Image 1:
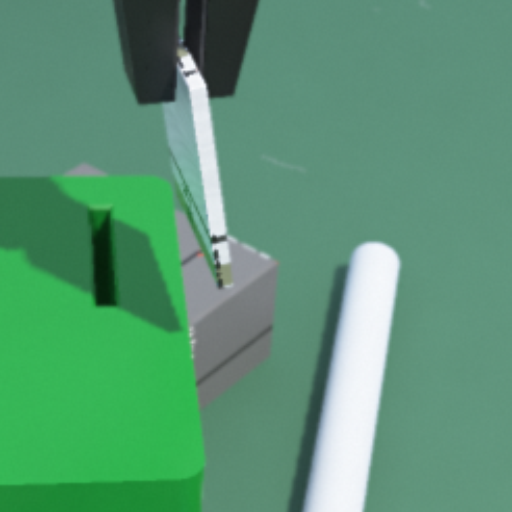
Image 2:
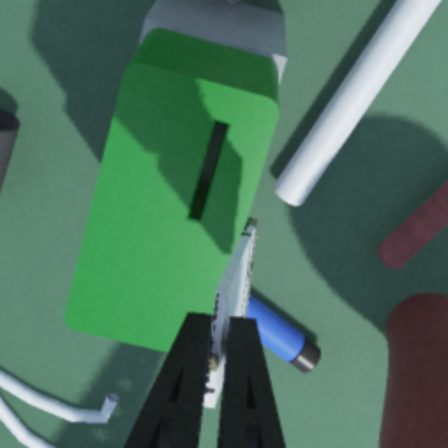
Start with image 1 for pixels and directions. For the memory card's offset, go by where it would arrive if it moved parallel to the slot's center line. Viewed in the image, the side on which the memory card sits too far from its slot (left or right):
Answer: Right
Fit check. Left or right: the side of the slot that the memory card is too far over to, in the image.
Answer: Right
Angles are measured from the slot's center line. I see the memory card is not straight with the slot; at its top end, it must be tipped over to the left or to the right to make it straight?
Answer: It must be tipped to the right.
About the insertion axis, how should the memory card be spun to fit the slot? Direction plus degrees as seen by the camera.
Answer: CW 10°
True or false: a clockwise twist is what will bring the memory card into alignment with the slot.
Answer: True
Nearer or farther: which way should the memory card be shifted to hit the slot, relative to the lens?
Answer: Farther
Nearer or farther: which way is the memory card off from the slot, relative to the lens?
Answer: Nearer
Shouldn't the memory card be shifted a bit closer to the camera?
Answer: No
